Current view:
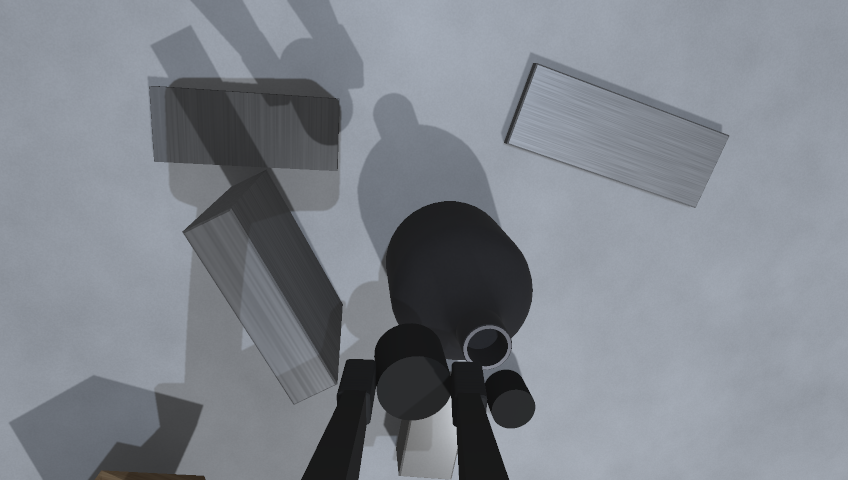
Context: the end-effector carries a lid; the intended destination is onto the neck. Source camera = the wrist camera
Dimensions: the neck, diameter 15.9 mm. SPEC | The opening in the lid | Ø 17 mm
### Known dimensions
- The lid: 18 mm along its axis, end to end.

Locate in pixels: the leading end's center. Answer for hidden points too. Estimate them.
(408, 353)

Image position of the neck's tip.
(487, 347)

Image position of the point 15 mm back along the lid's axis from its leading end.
(413, 382)

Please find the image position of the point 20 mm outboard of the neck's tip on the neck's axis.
(503, 381)

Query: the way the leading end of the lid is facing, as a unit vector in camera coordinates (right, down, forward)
[-0.12, -0.35, 0.93]

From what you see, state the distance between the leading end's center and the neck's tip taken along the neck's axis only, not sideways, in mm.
2.2 mm

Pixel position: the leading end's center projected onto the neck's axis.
(489, 351)

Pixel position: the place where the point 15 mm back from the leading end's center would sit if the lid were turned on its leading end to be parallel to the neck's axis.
(412, 379)

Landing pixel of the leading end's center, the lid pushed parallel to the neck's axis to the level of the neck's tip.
(407, 349)

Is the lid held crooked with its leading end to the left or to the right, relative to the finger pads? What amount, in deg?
Left, 8°

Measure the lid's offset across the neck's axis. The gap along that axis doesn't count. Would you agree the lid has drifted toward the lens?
Yes

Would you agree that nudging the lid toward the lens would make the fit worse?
Yes
